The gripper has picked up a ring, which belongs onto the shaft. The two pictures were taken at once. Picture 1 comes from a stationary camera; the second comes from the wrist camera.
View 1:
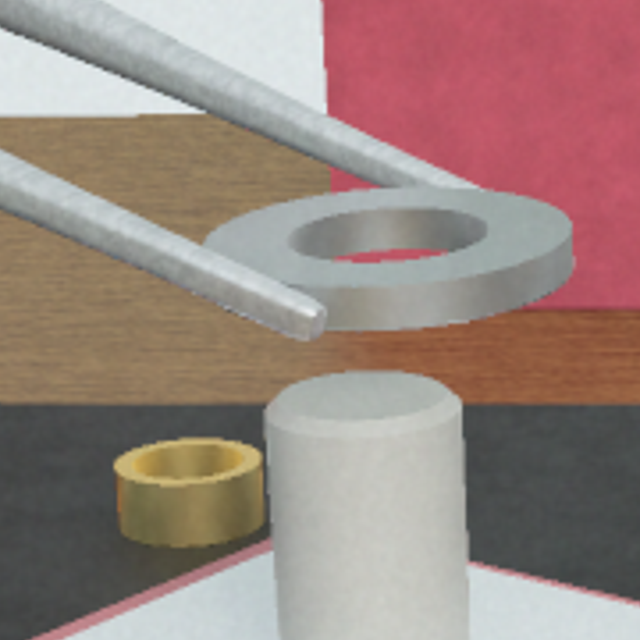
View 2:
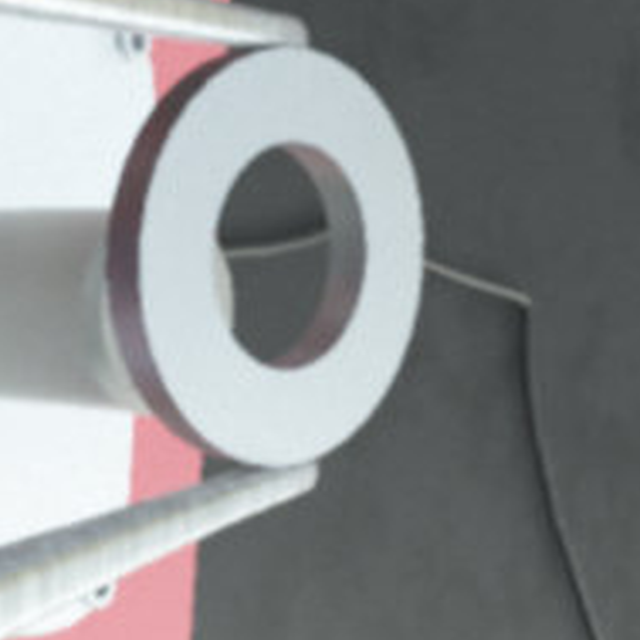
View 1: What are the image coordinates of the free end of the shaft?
(362, 395)
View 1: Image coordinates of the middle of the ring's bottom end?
(390, 277)
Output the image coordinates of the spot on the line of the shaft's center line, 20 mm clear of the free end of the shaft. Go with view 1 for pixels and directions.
(353, 216)
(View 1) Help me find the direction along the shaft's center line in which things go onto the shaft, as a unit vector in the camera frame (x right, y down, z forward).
[0.02, 0.94, 0.34]
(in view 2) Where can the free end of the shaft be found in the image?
(169, 310)
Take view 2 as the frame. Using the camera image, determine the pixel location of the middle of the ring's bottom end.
(256, 253)
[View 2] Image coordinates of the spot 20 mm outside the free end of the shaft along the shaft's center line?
(314, 316)
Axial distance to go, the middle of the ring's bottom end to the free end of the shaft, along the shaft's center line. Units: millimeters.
12.0 mm
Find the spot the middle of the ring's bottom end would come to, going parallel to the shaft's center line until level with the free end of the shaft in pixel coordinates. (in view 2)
(171, 252)
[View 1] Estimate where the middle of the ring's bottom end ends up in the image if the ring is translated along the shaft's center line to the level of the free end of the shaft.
(395, 381)
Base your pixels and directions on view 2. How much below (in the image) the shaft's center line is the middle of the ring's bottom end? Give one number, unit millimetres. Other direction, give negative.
-5.9
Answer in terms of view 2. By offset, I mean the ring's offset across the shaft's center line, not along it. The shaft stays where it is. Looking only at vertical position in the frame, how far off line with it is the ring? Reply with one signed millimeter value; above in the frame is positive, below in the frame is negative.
+5.9 mm
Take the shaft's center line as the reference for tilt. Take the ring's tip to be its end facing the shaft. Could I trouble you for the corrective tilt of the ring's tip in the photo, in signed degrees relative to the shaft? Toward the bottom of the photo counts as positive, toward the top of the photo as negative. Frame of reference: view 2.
+2°
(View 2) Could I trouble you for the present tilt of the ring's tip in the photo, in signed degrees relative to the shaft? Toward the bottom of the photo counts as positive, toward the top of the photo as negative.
-2°
